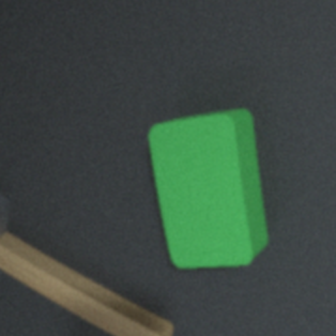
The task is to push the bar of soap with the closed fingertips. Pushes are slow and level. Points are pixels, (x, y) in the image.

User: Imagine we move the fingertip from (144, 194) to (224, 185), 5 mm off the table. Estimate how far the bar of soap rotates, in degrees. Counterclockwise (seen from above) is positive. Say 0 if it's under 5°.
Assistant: 0
